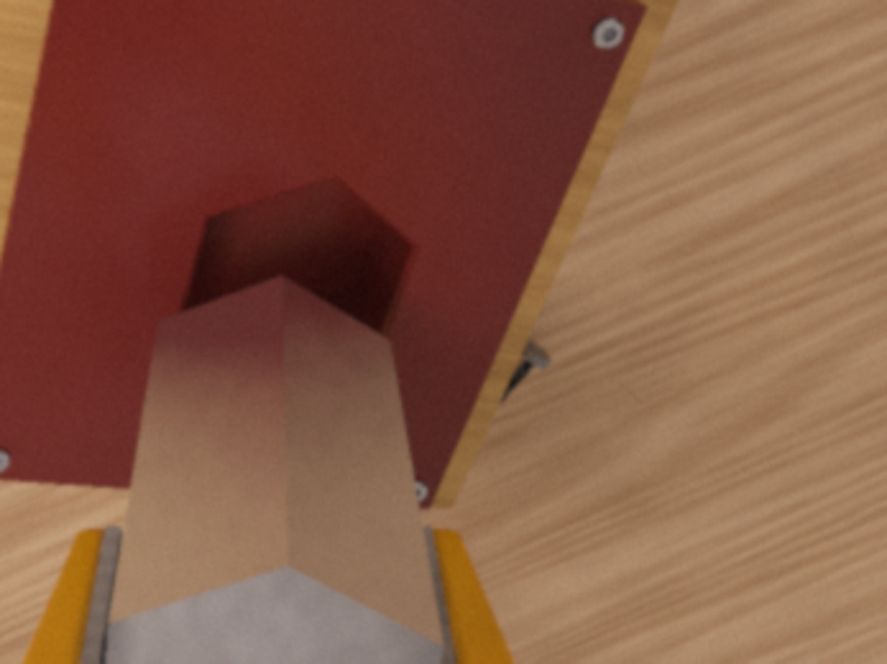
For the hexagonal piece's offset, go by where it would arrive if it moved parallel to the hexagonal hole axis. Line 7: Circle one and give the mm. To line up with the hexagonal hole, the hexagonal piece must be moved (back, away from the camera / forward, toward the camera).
Forward, toward the camera, 3 mm

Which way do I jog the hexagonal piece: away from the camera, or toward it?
toward

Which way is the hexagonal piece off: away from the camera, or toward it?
away

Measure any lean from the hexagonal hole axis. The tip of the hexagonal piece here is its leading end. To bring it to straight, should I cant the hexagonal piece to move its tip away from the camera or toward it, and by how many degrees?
Tip toward the camera, 2°

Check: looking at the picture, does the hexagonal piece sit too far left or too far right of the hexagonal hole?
Too far left

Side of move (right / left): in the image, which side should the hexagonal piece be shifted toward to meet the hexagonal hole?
Right

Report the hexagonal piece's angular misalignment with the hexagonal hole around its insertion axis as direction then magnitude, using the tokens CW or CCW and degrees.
CCW 9

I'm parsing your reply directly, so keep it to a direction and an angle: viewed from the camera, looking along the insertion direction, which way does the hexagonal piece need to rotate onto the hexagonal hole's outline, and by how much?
clockwise 9°

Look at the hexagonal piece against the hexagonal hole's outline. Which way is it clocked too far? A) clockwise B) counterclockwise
B

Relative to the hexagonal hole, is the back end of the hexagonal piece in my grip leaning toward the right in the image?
No

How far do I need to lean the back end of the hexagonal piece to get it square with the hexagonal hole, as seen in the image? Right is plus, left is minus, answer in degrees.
9°
